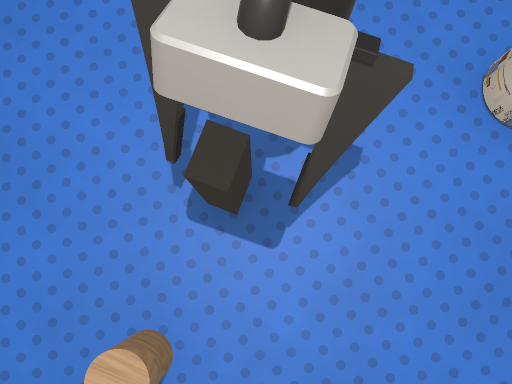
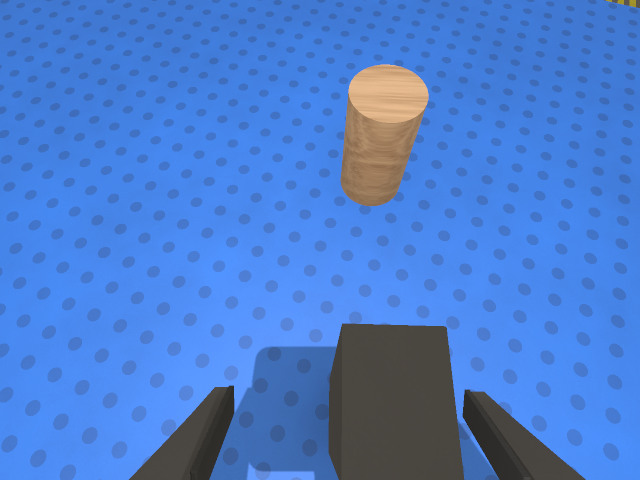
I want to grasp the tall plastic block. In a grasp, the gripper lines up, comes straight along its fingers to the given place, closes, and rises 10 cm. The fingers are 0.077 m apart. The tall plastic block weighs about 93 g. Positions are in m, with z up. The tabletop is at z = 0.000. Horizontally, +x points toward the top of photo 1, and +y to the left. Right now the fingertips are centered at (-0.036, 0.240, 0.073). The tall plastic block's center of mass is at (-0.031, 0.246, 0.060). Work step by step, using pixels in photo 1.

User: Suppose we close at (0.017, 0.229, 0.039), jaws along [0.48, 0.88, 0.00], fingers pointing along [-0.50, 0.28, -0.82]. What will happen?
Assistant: Open fingertips: (204, 93) and (296, 141)
Their height above the table: 0.039 m
Way in: clear.
Between the pads: nothing. They close 0.035 m to the side of it.
Answer: The fingers miss it, and close on air.
